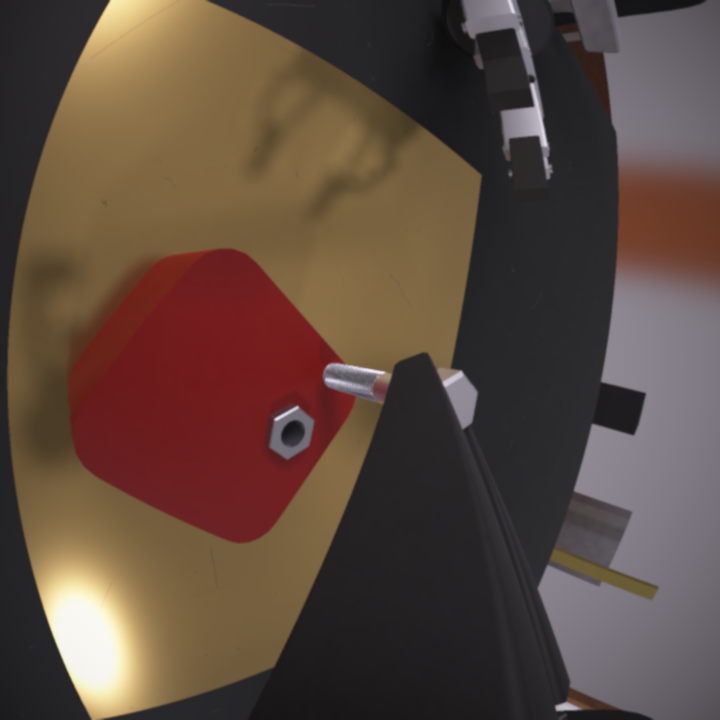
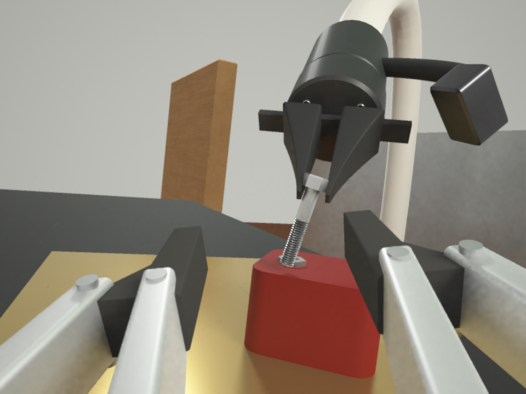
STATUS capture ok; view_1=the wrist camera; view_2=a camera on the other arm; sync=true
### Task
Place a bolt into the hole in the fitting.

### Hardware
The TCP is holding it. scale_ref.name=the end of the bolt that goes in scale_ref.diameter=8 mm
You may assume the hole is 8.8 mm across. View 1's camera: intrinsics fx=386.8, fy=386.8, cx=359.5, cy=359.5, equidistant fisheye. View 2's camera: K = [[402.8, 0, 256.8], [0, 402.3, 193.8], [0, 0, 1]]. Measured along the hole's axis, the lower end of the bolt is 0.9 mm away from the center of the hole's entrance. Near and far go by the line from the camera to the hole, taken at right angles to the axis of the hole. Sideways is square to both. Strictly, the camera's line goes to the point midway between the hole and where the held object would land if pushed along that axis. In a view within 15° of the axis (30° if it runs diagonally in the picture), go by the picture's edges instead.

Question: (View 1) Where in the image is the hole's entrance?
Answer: (293, 433)
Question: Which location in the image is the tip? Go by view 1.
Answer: (333, 375)
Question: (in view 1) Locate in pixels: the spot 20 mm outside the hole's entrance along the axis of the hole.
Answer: (336, 459)
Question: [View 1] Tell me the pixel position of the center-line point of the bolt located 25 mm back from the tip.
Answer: (382, 387)
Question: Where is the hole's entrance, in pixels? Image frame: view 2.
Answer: (292, 258)
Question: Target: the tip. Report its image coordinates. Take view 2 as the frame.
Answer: (286, 264)
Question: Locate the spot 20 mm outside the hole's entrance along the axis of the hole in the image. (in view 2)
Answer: (296, 225)
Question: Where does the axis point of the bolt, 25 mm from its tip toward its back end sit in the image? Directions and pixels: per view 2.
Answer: (301, 221)
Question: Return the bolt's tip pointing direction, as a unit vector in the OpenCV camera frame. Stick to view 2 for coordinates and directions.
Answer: [-0.32, 0.94, 0.10]
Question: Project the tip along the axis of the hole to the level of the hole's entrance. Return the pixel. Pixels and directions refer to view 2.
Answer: (286, 266)
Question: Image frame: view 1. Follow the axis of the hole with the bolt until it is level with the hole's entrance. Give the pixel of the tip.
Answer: (331, 374)
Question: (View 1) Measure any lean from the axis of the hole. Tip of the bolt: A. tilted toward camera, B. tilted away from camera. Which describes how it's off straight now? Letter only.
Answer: B
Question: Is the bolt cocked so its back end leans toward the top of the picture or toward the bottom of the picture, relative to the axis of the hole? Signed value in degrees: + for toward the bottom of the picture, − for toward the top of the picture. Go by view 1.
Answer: -1
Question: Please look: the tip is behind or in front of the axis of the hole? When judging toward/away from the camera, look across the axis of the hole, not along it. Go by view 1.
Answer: behind
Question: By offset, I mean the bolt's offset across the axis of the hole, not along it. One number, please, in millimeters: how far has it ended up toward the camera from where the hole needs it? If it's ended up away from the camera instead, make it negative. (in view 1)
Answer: -4 mm
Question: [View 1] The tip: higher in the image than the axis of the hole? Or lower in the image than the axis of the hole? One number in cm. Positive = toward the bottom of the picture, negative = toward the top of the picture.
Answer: -2.1
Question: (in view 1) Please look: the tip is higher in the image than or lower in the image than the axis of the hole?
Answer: higher
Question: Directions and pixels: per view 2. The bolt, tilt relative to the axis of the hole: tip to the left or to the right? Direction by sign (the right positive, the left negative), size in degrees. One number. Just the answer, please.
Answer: -12
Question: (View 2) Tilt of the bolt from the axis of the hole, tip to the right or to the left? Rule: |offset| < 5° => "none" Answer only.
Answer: left
